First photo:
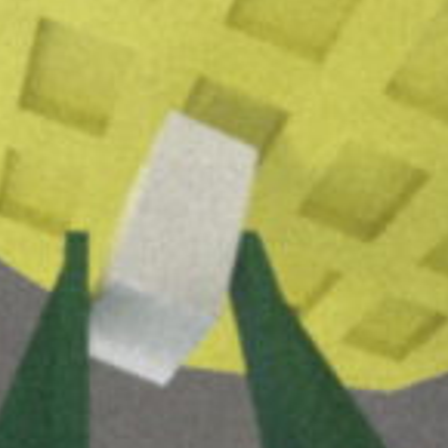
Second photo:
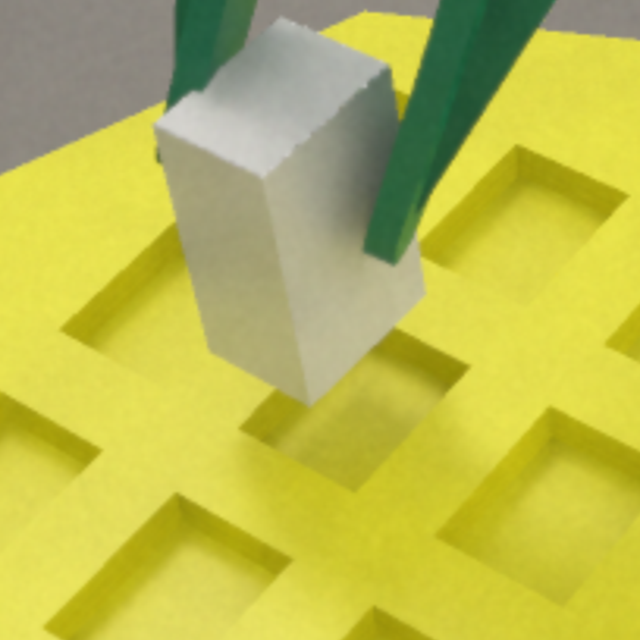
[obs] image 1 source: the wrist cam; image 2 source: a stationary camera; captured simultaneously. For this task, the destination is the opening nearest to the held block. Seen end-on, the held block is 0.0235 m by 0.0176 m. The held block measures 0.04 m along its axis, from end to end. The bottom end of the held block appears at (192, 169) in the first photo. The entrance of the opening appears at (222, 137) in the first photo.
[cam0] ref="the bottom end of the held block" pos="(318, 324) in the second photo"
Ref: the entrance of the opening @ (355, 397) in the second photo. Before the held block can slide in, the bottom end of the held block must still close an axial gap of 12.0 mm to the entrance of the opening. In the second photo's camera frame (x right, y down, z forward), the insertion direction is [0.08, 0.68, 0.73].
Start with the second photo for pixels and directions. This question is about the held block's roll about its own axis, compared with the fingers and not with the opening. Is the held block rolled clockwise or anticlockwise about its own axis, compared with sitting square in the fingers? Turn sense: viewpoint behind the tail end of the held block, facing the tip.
clockwise
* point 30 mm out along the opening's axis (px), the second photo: (331, 241)
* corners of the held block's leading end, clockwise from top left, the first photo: (171, 109), (258, 149), (209, 223), (131, 188)
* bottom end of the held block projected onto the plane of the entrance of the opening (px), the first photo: (201, 130)
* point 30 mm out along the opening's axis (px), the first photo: (198, 247)
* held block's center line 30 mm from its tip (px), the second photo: (284, 154)

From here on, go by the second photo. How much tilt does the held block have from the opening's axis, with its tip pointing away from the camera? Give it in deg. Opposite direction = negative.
-2

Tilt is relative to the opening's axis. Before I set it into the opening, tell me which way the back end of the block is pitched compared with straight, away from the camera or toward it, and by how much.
Away from the camera by 2°
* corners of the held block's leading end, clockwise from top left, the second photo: (209, 353), (325, 246), (426, 296), (311, 408)
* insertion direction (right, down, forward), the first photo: [0.26, -0.75, 0.61]

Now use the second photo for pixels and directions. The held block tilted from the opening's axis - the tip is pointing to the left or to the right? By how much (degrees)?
right, 1 deg

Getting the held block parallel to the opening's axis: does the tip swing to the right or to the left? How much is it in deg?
left, 1 deg

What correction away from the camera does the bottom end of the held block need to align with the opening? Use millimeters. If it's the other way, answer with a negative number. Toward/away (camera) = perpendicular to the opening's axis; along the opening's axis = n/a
-3.0

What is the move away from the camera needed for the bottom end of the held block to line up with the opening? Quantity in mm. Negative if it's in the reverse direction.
-3.0
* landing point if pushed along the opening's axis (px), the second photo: (328, 384)
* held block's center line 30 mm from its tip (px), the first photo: (154, 288)

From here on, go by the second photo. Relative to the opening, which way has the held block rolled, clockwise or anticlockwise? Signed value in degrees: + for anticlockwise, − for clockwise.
-2

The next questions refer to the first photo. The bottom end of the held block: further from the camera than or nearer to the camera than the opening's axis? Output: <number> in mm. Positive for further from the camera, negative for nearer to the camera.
-0.7
